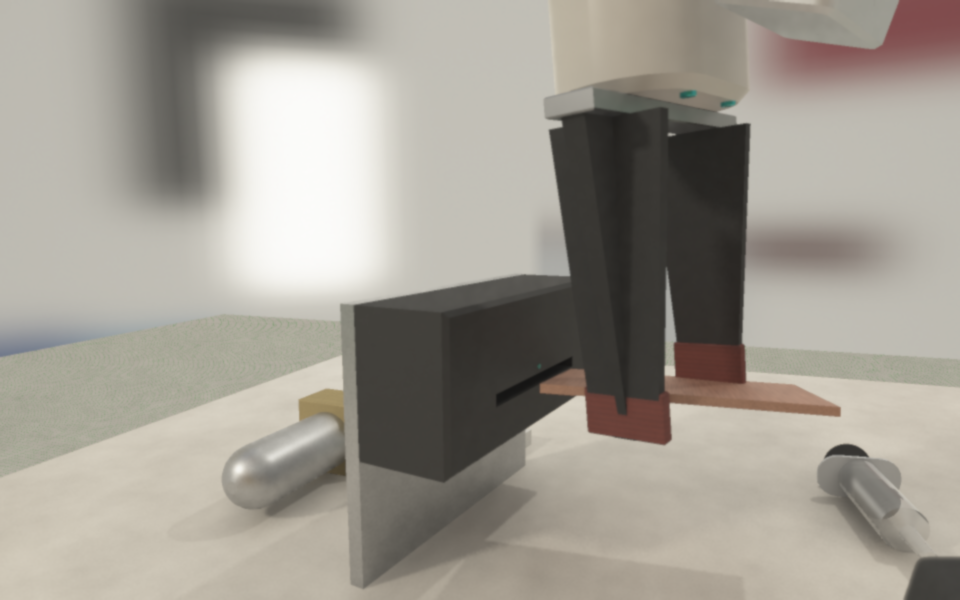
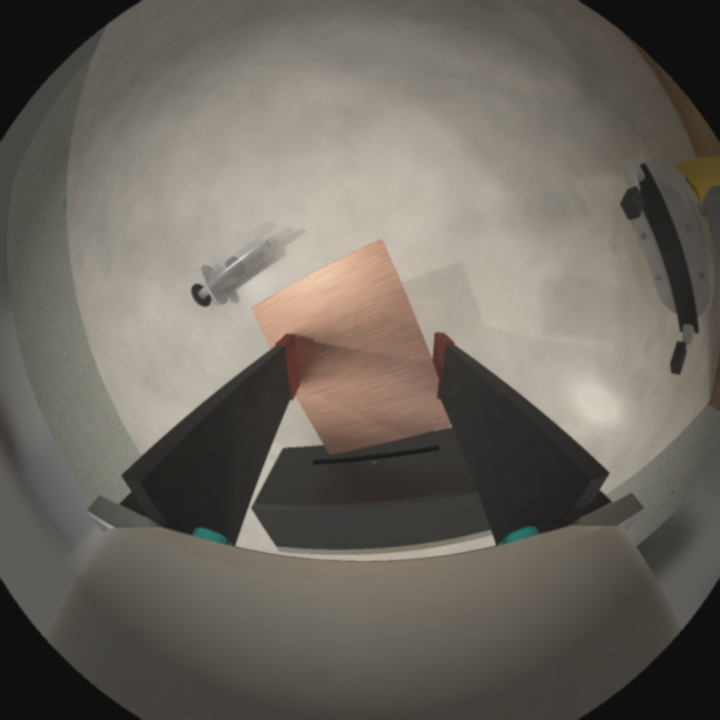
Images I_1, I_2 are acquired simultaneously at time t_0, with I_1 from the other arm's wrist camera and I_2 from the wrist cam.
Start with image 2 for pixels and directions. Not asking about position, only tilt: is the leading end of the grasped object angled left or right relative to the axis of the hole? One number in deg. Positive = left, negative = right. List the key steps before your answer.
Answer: Leading end at (387, 440)
50 mm back along its center line: (345, 353)
If it were straight, that would be at (371, 346)
The difference has a component of 26.7 px left
At about 2.27 px/mm, that's 26.7 / 2.27 = 11.8 mm
Its rear end leans asin(11.8 / 50) = 14° that way, so its leading end points right
Answer: -14

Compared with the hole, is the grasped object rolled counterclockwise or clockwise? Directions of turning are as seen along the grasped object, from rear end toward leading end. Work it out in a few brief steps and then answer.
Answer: Across its leading end, its midline runs from (330, 453) to (453, 422)
Matched to the hole, that would run from (328, 459) to (451, 417)
So it's rolled about 9° clockwise
Answer: clockwise

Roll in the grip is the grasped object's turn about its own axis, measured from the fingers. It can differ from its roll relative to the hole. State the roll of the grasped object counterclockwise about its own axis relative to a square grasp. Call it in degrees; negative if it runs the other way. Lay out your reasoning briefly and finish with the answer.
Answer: Across its leading end, its midline runs from (330, 453) to (453, 422)
Square in the fingers, that would run from (327, 461) to (450, 415)
So it's rolled about 13° clockwise
Answer: -13

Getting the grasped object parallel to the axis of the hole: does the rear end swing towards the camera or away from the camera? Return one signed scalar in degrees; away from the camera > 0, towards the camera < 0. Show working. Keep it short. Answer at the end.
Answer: If it were straight, the grasped object would be seen about 55° from end-on
It's seen about 58° from end-on
Its rear end leans 58 - 55 = 3° away from the camera, so its leading end points towards the camera
Answer: -3

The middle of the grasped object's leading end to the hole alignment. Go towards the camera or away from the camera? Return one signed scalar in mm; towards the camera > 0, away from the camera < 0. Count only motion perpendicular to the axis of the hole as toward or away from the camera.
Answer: -4.2

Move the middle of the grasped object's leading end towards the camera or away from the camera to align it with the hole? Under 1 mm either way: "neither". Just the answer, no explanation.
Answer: away

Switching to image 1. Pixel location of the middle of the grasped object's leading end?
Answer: (557, 379)

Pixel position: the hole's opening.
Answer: (538, 378)

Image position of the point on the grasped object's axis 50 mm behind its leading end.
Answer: (695, 389)

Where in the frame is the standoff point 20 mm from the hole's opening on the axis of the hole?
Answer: (585, 385)

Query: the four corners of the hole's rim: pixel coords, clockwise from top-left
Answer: (495, 394), (572, 356), (572, 366), (495, 407)

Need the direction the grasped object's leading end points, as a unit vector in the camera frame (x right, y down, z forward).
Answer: [-0.96, -0.04, 0.28]

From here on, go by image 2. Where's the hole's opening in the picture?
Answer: (374, 456)

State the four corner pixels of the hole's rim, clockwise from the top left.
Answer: (314, 459), (438, 444), (440, 450), (312, 464)

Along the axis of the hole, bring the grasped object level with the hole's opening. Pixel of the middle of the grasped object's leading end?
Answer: (390, 458)

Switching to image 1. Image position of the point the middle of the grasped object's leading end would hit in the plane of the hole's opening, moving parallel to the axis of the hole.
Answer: (529, 375)
